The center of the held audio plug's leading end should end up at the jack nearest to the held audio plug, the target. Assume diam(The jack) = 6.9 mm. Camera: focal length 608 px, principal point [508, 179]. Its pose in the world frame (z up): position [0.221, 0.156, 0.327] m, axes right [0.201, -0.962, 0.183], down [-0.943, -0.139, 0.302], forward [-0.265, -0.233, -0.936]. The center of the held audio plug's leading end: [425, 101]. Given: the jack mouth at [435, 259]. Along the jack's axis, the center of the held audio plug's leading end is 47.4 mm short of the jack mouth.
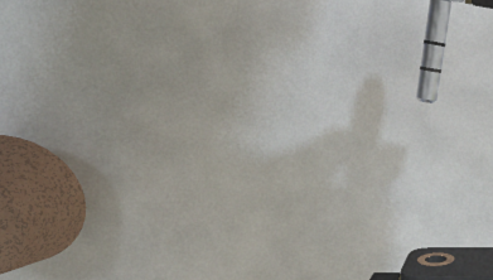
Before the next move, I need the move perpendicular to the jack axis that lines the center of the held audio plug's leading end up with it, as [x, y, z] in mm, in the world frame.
[0.6, -1.3, 4.1]

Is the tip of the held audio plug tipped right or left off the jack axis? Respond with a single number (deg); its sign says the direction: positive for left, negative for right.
10

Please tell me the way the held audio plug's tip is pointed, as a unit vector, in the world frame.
[-0.99, -0.01, 0.10]

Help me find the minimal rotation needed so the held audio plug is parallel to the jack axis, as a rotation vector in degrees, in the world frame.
[1, -1, 10]

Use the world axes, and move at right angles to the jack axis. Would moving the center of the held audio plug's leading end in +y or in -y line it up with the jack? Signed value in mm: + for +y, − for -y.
-1

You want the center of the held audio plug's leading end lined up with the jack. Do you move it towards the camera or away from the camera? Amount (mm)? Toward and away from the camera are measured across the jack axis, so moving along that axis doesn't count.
4 mm towards

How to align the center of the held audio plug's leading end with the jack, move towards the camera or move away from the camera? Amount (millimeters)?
4 mm towards
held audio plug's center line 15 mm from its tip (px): [433, 50]
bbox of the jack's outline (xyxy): [424, 255, 447, 263]
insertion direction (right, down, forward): [0.00, 0.97, 0.22]
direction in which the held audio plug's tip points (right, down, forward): [-0.17, 0.97, 0.17]
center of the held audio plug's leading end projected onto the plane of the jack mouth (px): [430, 254]
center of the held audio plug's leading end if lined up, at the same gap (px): [431, 103]
